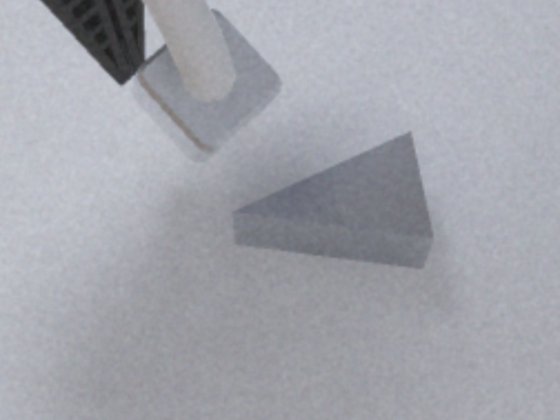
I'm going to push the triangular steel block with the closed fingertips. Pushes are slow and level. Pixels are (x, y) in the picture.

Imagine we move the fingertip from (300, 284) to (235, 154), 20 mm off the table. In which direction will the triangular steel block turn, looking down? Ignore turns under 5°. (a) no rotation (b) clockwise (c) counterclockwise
b
